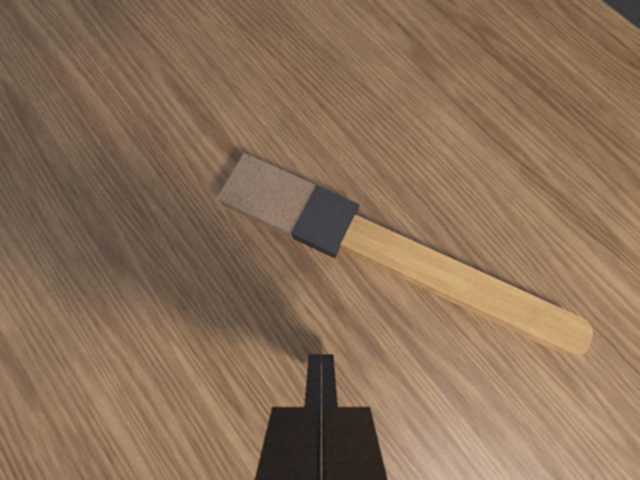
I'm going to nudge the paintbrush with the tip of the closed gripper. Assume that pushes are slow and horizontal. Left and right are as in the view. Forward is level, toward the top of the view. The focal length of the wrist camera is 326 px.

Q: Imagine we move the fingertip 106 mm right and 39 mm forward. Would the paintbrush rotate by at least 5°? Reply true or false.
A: true
